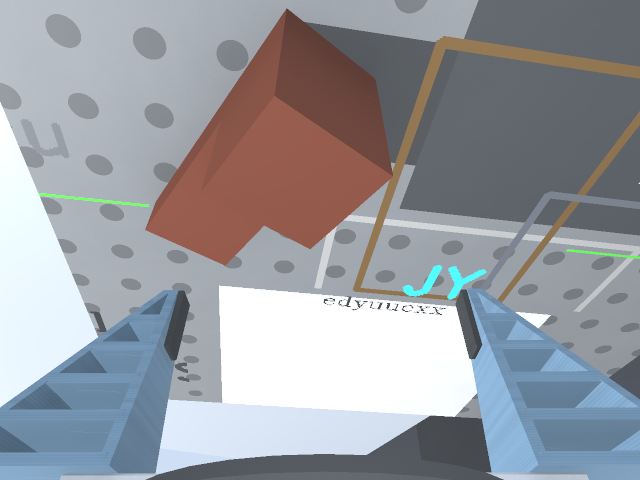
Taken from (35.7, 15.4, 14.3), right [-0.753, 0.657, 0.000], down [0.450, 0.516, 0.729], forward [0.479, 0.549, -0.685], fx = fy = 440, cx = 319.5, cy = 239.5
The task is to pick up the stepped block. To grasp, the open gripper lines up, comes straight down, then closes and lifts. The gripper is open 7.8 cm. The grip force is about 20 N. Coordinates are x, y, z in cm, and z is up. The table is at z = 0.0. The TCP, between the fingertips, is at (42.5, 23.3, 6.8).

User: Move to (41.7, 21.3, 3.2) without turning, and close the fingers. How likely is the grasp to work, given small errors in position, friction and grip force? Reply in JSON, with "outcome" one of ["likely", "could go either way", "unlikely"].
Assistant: {"outcome": "could go either way"}

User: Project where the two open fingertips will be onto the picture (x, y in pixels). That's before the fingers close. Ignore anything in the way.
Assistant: (175, 163) and (425, 162)

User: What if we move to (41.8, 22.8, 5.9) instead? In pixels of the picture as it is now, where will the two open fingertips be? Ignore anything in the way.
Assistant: (195, 256) and (464, 255)

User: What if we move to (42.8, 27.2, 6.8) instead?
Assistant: (277, 352) and (505, 351)
